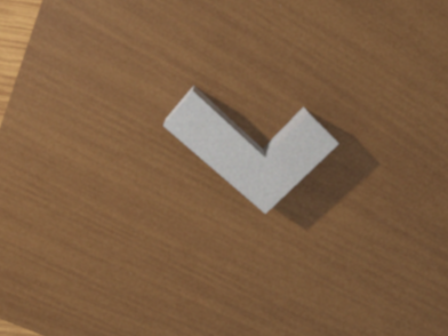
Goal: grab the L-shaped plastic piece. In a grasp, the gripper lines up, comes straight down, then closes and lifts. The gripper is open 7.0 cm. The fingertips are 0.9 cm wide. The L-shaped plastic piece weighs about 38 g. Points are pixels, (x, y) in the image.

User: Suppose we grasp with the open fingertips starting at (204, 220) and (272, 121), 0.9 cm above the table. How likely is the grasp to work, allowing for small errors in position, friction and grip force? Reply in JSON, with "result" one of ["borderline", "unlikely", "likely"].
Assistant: {"result": "likely"}
